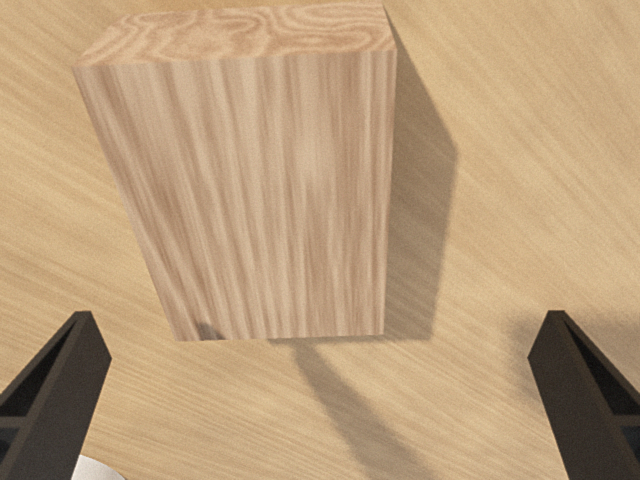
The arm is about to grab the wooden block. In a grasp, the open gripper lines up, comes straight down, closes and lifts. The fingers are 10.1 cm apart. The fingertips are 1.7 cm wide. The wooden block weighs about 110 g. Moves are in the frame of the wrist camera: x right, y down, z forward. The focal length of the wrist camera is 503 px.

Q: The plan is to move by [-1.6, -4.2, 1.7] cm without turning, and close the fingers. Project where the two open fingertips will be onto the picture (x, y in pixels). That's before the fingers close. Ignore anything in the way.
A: [68, 167] and [447, 166]

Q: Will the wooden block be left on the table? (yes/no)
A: no

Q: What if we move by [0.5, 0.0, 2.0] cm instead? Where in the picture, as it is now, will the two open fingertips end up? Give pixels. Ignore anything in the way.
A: [151, 321] and [521, 320]

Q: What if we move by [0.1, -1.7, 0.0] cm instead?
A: [106, 260] and [541, 260]

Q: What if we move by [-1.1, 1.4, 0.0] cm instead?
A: [56, 394] and [490, 393]
